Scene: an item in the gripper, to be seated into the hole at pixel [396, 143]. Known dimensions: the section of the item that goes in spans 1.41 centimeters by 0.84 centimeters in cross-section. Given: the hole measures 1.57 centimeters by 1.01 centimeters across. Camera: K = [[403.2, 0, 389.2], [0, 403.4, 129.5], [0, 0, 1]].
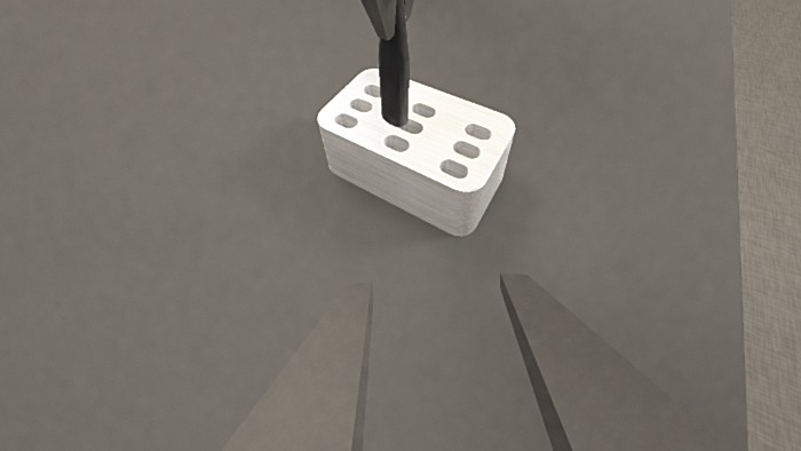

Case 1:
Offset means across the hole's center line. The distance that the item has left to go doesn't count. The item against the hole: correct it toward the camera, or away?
away

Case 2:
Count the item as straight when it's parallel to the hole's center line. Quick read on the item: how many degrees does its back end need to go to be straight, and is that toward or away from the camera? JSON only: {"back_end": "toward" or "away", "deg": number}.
{"back_end": "away", "deg": 5}
